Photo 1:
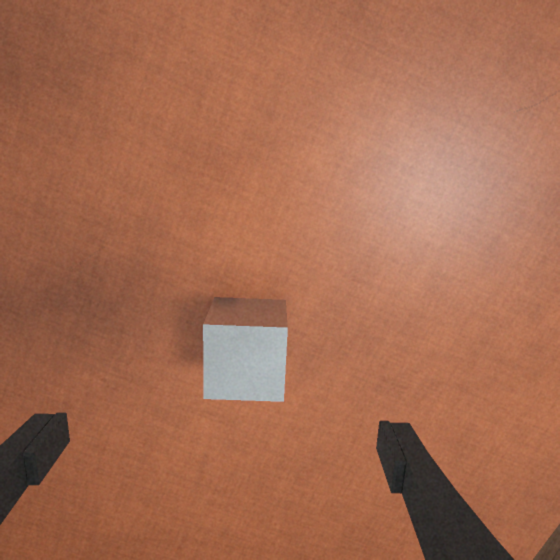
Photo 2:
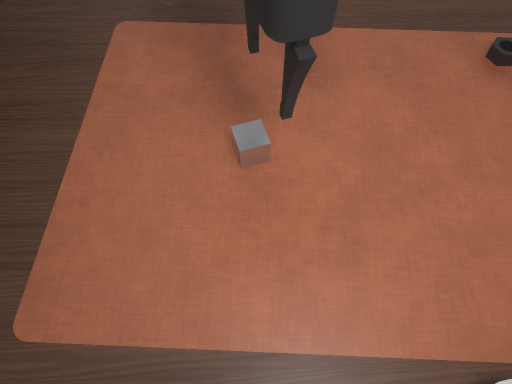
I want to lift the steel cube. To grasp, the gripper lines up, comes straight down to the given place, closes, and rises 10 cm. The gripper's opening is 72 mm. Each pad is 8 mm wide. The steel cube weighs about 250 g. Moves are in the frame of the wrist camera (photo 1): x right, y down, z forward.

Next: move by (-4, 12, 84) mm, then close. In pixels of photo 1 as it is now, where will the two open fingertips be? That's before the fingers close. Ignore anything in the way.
(155, 388) and (324, 392)

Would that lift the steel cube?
No

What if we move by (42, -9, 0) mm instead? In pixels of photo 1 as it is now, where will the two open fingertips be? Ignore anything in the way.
(248, 388) and (554, 396)

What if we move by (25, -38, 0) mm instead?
(177, 262) and (483, 271)
